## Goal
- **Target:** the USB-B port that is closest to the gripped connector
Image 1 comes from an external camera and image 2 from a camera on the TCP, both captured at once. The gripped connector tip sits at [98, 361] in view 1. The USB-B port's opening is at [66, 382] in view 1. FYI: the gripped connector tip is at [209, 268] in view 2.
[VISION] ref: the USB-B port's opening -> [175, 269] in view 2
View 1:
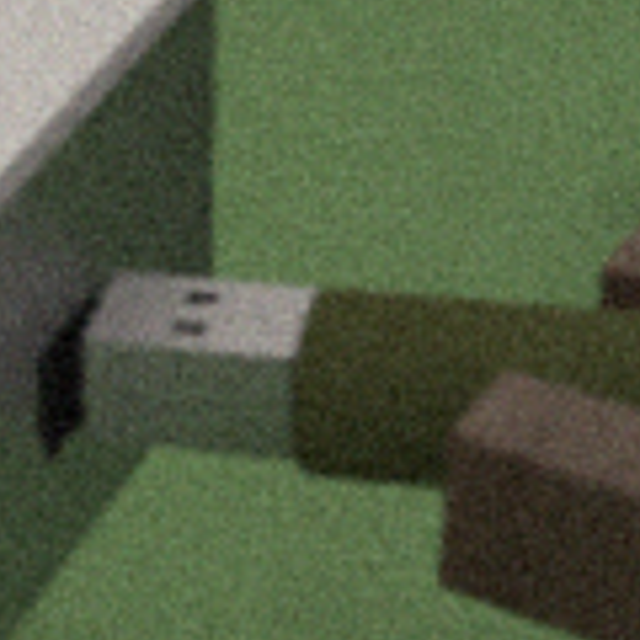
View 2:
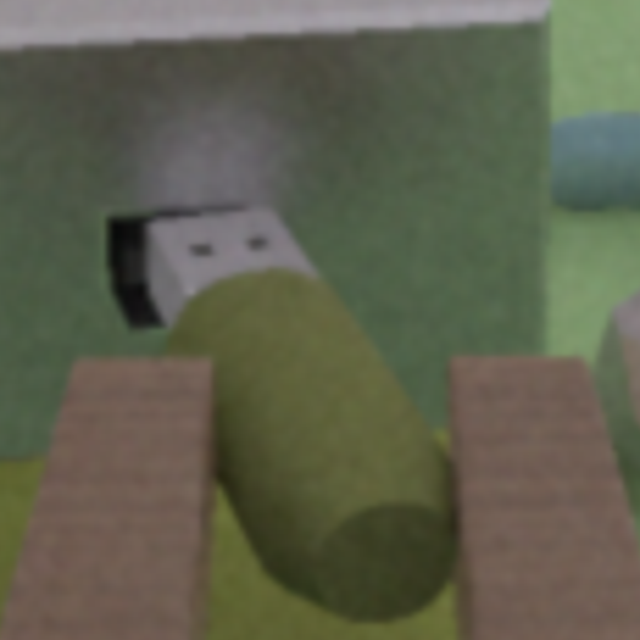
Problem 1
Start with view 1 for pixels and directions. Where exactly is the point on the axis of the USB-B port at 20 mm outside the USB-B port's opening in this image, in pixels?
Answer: [409, 455]

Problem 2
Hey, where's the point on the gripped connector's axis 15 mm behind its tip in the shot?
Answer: [362, 385]

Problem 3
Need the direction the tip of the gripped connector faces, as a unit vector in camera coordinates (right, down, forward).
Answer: [-0.95, -0.07, 0.32]

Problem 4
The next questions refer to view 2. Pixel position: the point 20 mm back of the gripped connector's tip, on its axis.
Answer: [290, 402]

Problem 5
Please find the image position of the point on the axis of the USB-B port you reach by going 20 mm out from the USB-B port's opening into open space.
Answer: [197, 422]

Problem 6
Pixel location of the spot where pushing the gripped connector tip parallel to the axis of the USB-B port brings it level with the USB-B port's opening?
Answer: [208, 260]

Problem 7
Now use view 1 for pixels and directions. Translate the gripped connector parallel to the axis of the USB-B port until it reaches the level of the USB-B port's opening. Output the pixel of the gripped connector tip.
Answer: [81, 357]

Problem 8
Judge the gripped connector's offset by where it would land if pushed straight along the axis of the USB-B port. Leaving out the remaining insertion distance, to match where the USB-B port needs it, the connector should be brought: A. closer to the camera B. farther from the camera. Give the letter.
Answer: A

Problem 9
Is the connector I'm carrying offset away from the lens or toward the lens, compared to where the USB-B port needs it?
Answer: It's offset away from the lens.

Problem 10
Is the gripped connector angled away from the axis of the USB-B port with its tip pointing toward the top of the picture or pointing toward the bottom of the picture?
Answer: down

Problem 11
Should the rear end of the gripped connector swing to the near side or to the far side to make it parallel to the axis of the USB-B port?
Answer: near side

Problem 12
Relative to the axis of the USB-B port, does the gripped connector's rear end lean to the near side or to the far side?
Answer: far side

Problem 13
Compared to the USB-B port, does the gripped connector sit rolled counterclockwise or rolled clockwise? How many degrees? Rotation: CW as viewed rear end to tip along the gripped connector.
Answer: 0°

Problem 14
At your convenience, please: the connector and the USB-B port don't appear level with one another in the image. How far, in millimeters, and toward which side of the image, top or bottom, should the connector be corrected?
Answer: Toward the bottom, 1.5 mm

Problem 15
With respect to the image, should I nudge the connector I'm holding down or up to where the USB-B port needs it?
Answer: down

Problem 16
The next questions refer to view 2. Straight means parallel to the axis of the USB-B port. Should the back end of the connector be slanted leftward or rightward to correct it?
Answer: It should be slanted leftward.
